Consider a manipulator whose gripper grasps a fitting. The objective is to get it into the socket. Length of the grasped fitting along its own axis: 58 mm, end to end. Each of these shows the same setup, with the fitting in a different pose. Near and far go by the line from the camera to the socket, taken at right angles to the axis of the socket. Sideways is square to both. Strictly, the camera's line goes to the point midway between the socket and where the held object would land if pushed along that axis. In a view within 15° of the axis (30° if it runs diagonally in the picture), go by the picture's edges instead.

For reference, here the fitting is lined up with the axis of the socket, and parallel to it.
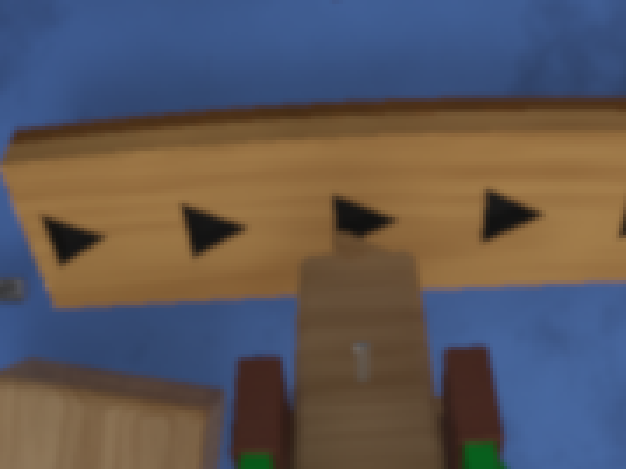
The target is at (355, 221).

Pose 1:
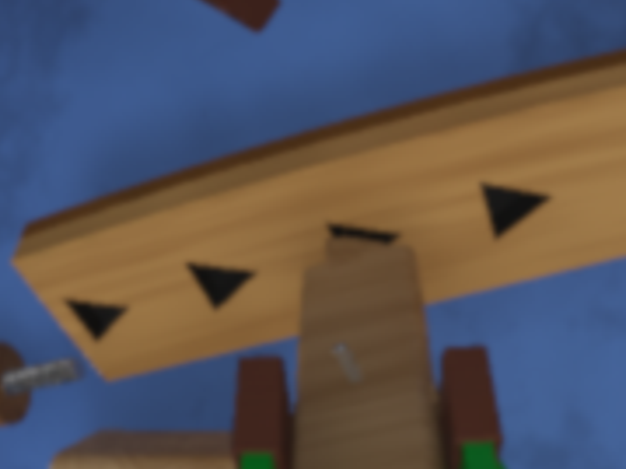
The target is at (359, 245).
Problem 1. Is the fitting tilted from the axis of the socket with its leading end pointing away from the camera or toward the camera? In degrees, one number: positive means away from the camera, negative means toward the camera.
0
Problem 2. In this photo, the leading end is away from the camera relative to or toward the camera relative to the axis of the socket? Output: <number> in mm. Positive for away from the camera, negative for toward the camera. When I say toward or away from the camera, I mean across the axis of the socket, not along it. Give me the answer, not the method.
0
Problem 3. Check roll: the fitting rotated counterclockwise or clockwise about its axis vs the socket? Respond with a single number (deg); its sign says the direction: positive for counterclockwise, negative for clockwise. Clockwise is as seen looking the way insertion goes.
0
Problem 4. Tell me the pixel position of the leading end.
(359, 246)

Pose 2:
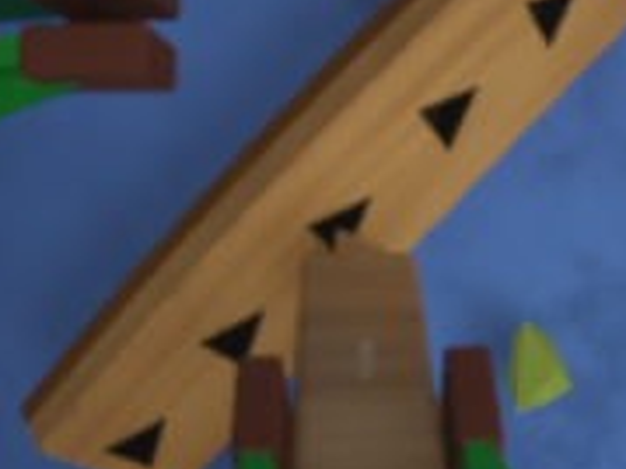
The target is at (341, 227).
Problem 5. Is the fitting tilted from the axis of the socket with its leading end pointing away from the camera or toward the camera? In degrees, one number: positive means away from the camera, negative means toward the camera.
16
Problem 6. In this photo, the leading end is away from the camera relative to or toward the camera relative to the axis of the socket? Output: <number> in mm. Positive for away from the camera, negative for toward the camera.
4
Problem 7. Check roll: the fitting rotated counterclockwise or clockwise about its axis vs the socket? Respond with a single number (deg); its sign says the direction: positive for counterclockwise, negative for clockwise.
-35
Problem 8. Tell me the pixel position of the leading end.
(357, 244)

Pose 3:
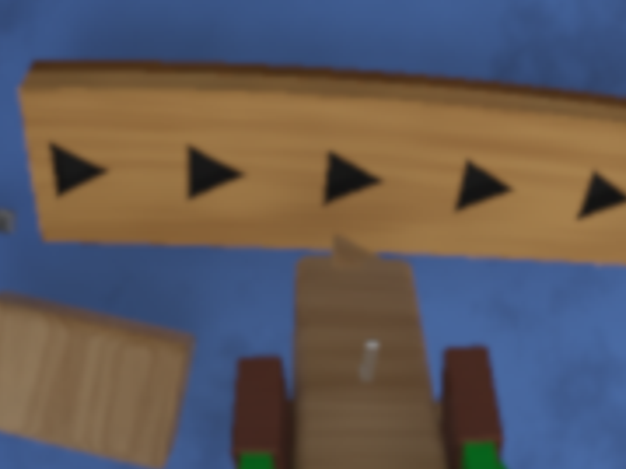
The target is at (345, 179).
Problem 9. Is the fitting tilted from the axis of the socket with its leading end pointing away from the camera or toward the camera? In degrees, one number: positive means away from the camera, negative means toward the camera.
0
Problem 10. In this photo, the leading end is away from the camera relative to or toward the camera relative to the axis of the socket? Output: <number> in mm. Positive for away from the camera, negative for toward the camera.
0
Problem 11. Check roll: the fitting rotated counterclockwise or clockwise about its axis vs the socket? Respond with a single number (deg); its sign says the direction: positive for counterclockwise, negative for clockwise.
0
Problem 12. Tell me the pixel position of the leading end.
(351, 250)

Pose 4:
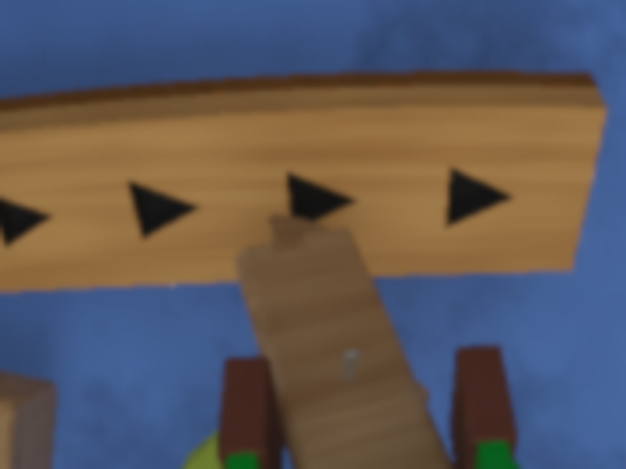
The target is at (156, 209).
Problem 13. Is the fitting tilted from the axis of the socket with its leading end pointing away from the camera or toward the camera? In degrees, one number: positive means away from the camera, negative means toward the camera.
-8
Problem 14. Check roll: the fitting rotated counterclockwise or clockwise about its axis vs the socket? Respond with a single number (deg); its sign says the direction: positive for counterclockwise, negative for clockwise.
-5
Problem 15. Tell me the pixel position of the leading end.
(284, 222)
